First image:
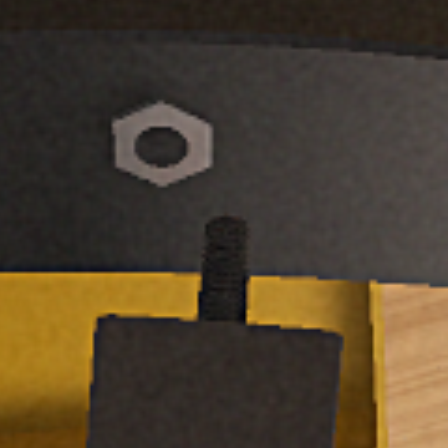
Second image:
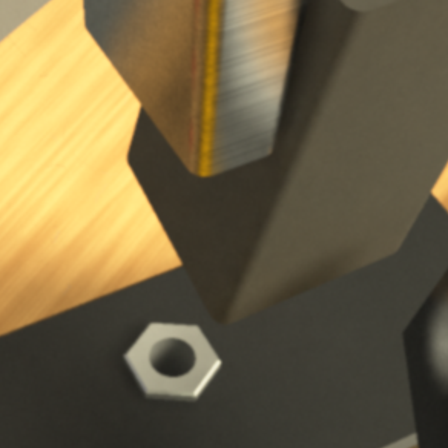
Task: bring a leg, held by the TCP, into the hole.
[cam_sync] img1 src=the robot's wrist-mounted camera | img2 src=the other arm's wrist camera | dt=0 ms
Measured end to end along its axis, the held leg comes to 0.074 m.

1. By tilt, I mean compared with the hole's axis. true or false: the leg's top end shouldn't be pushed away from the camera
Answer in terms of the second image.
false
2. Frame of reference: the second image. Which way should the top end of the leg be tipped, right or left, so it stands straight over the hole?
It should be tipped left.
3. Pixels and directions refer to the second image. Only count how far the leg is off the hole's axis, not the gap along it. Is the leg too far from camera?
Yes
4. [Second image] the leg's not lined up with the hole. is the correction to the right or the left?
to the left
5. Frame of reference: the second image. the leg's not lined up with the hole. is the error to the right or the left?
to the right
